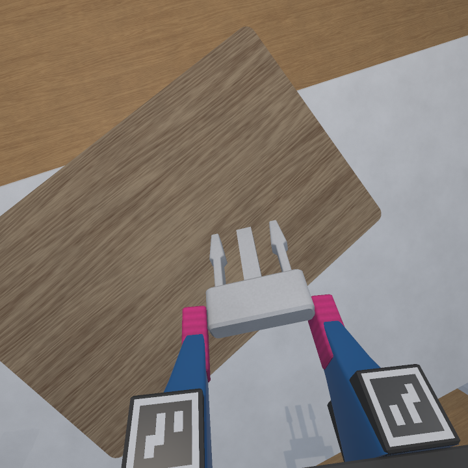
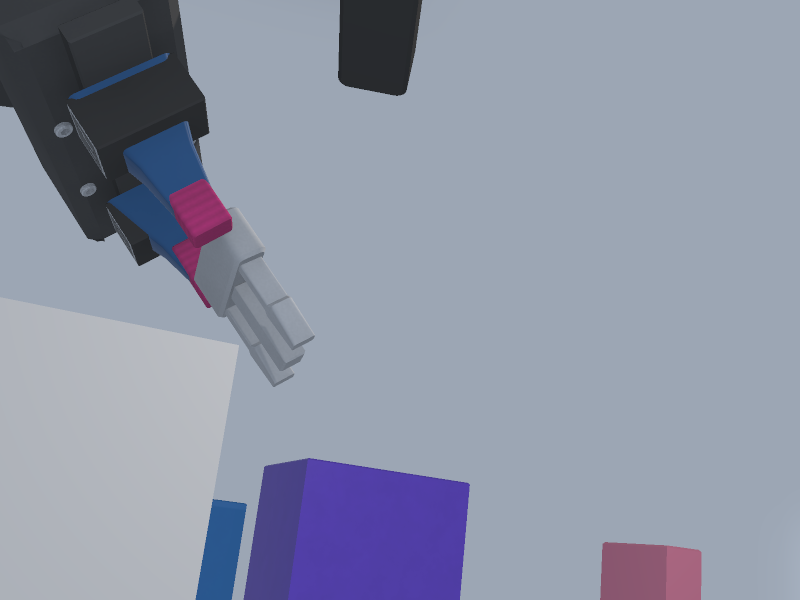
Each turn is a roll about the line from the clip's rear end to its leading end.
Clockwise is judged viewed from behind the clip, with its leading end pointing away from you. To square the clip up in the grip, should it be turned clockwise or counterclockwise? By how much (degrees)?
13° clockwise
